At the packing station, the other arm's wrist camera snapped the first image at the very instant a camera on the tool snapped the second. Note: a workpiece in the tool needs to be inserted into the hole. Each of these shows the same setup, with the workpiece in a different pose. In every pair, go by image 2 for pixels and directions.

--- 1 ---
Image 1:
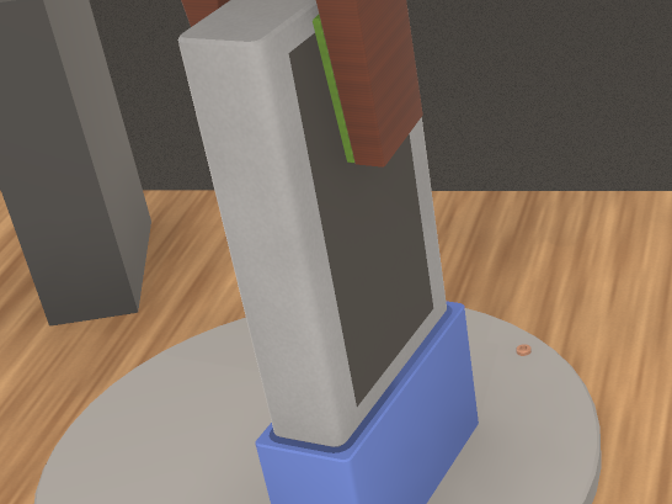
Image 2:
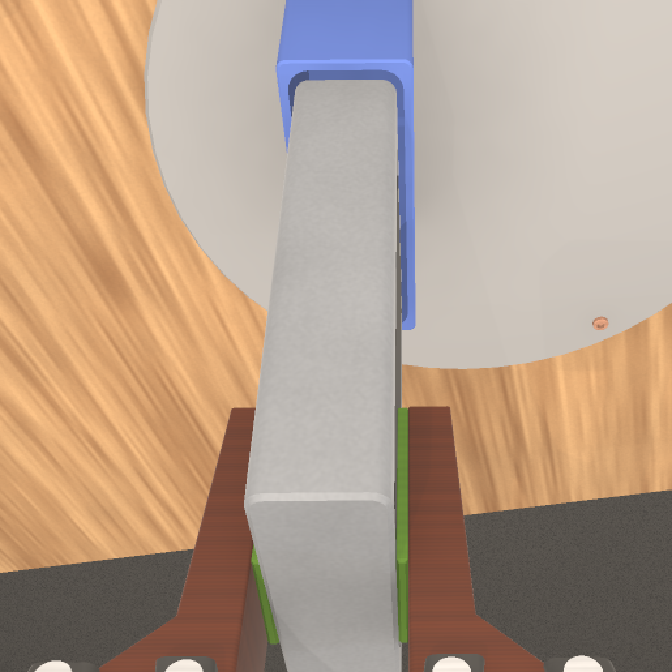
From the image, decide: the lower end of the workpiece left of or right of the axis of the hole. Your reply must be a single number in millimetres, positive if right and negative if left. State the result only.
0
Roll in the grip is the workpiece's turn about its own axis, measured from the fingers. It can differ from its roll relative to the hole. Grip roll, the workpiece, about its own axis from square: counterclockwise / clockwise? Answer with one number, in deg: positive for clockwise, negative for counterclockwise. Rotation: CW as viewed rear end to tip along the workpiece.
0
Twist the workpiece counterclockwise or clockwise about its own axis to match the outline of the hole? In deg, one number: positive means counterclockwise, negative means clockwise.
0
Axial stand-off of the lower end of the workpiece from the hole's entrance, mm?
0 mm

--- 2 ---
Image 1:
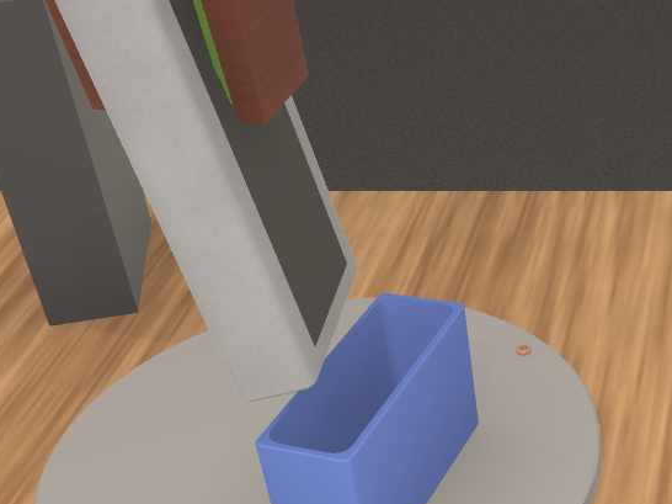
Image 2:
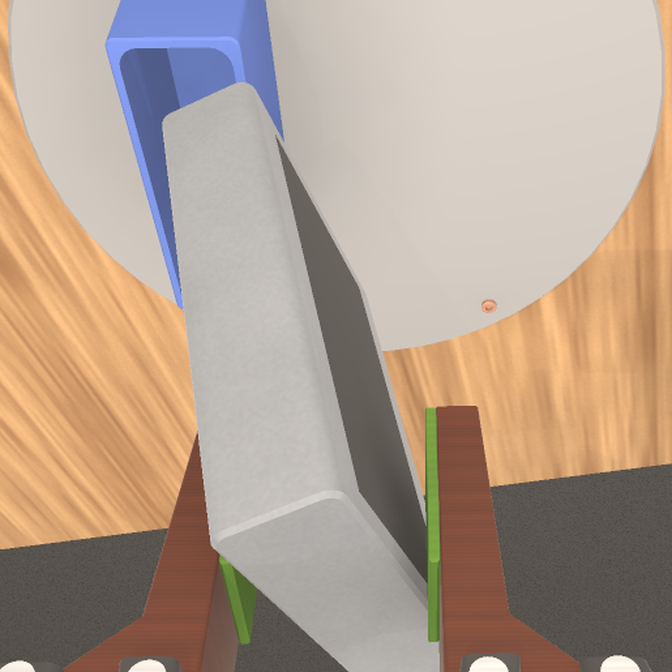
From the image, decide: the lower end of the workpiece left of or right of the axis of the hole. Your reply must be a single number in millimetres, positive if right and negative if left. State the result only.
14
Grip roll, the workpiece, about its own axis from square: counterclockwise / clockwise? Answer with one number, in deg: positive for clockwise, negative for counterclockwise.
-18
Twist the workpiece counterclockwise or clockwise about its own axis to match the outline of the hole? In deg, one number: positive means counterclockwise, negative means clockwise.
-18
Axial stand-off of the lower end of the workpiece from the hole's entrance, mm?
8 mm

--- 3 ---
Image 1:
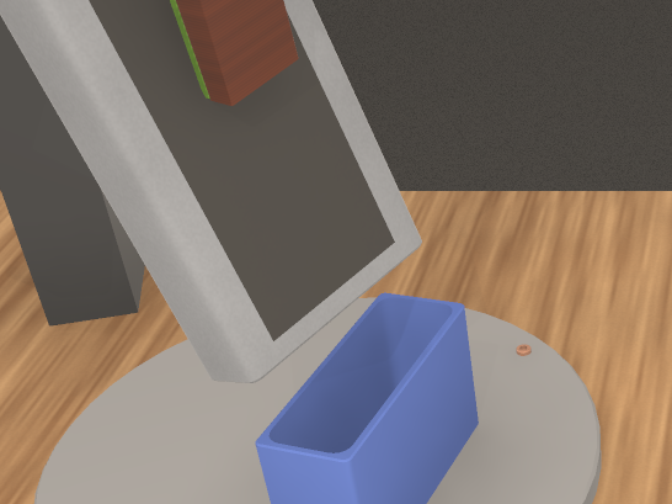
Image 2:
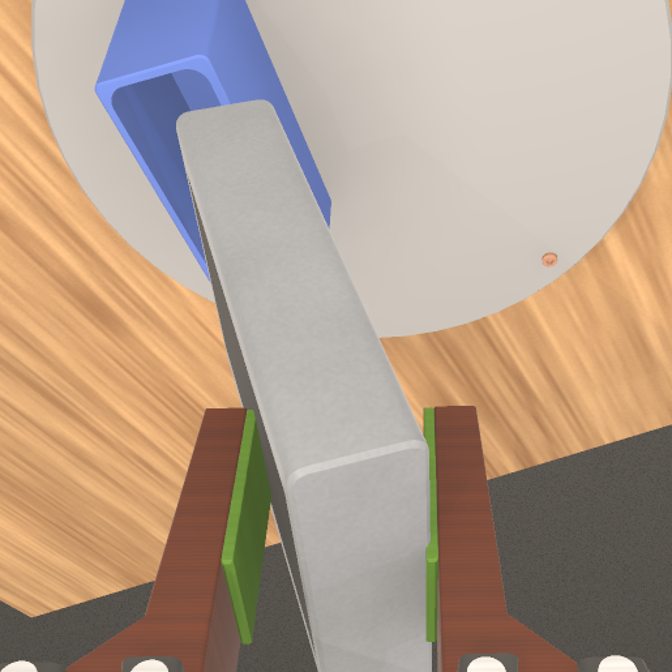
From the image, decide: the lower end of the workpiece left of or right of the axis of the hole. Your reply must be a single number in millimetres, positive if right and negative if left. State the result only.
6
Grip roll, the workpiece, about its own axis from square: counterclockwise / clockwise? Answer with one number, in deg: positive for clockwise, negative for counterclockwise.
-1
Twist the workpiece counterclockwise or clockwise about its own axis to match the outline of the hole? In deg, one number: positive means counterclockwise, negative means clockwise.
15
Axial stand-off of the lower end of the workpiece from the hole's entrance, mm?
15 mm

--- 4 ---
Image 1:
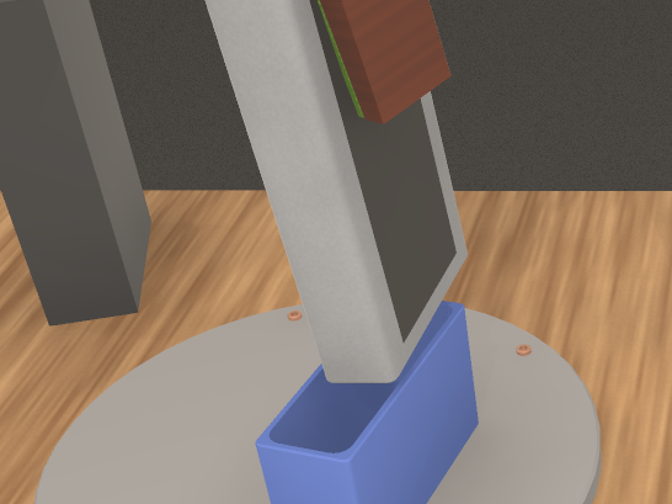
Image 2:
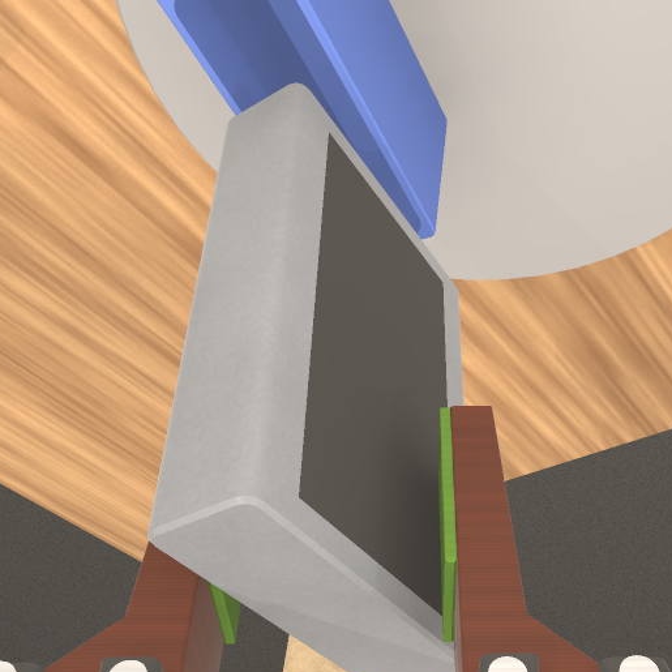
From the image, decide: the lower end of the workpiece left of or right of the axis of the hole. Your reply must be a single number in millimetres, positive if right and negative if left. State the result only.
11
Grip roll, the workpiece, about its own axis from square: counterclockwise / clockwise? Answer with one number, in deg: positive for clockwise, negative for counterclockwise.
-30
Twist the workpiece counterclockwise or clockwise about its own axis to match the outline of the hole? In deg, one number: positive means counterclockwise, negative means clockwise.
-6
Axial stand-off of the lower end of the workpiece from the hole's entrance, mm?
3 mm

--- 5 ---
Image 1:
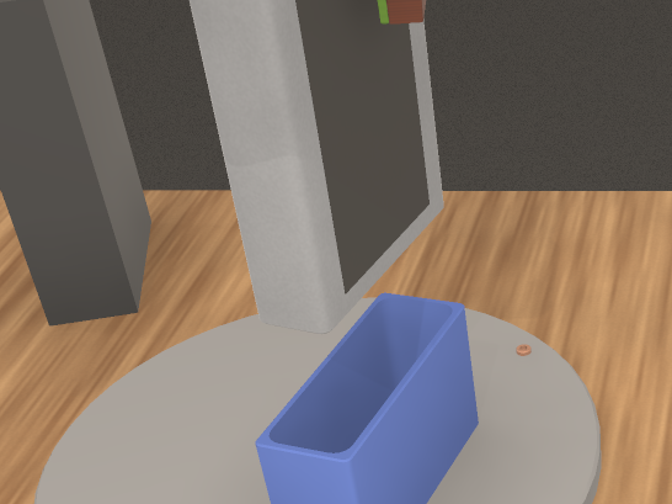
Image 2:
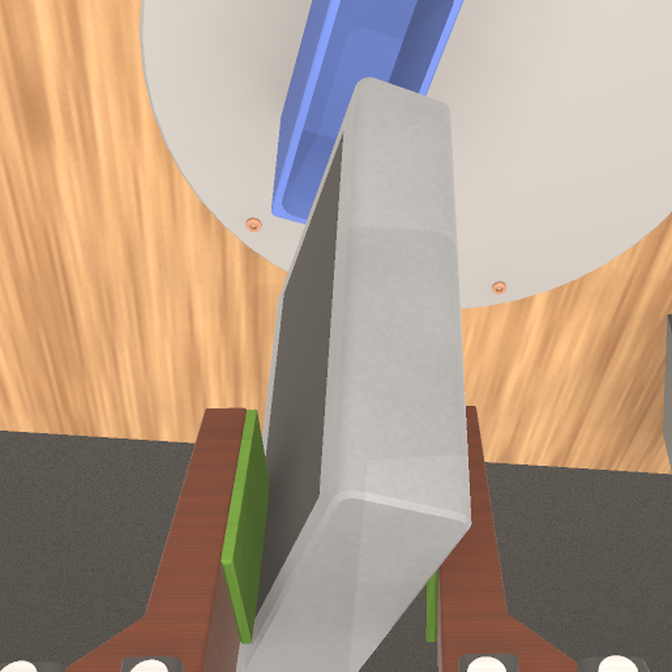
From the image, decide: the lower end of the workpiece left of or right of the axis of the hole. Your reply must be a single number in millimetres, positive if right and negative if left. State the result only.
0
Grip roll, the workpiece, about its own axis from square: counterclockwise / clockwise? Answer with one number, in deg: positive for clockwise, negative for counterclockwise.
21
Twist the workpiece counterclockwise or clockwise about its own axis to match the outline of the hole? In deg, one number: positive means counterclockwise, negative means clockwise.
2
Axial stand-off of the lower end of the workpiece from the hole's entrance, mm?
24 mm

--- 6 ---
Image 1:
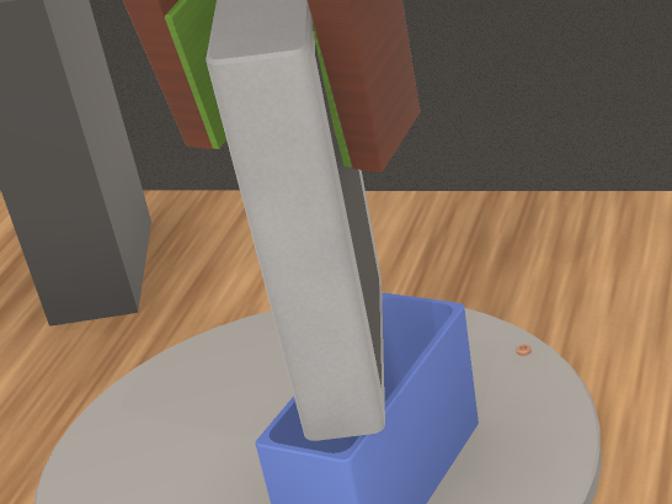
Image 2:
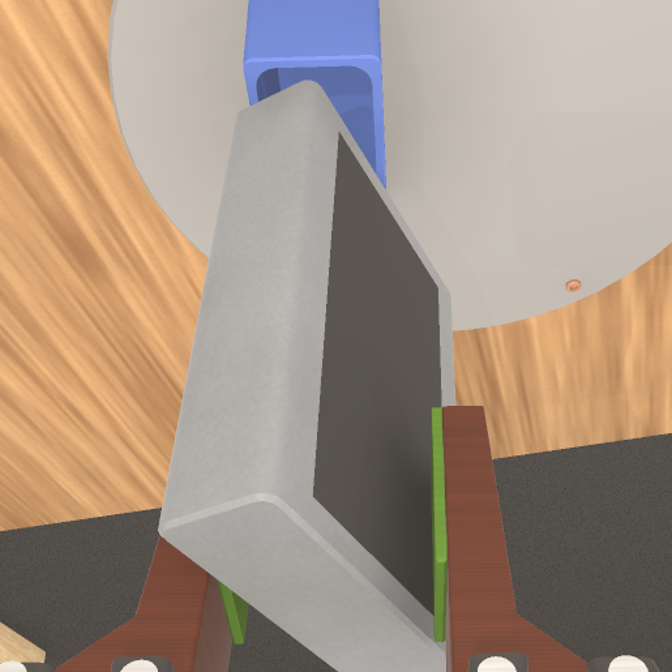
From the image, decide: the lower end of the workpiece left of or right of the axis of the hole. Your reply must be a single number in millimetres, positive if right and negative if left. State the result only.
5
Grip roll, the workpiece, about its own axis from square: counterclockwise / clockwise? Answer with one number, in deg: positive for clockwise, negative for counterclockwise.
-26
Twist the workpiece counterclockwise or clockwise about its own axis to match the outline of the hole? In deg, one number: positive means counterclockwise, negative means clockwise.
-26
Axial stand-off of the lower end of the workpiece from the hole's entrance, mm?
3 mm
